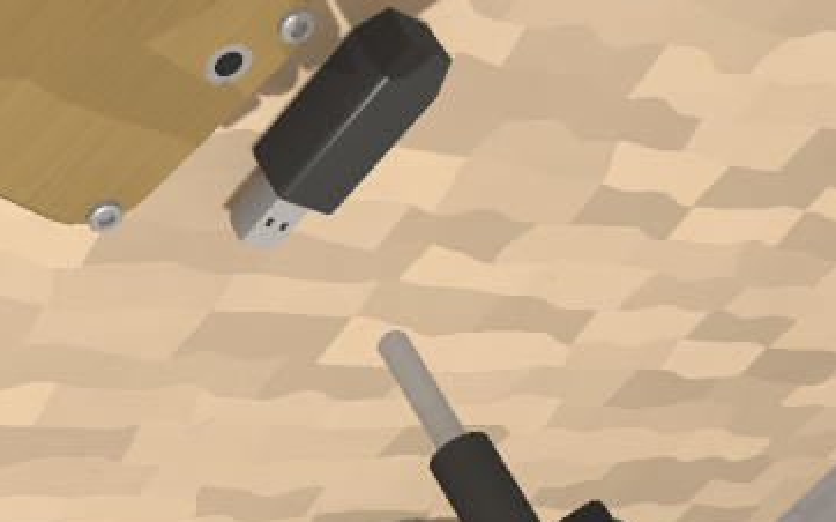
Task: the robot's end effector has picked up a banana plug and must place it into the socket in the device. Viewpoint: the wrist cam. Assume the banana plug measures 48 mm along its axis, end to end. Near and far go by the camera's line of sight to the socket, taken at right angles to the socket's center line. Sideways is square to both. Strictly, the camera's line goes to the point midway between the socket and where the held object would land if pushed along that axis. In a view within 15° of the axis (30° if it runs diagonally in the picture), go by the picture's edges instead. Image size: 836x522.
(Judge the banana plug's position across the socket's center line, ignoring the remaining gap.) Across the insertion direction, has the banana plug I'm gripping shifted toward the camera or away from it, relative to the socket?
It has shifted toward the camera.
